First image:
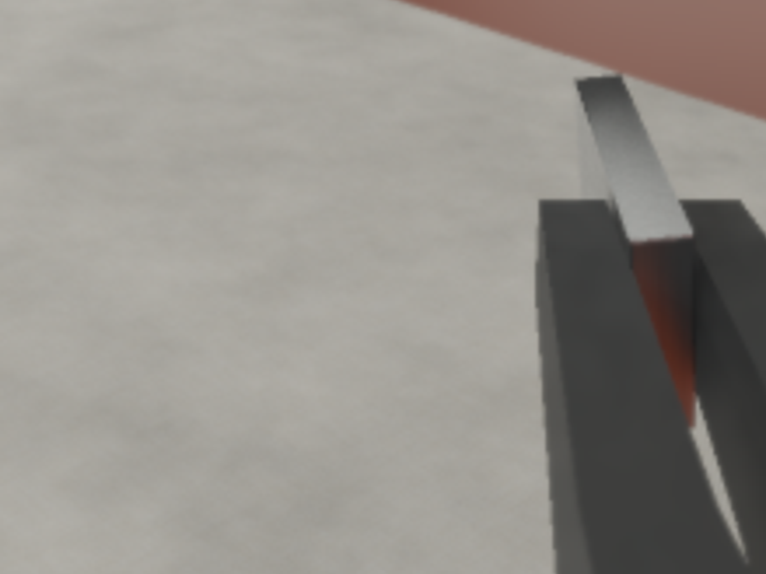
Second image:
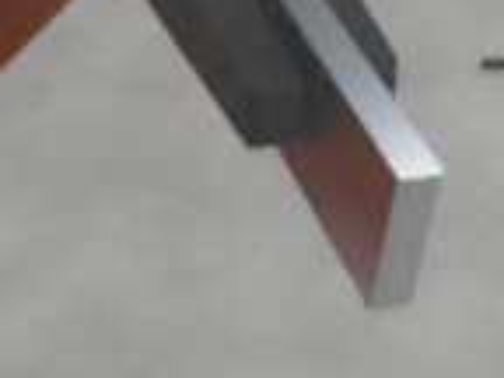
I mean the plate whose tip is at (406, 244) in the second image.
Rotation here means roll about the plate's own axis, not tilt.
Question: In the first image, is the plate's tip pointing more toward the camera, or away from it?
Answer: away
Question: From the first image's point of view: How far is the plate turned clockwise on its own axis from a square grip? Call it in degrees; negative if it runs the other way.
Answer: -6.4
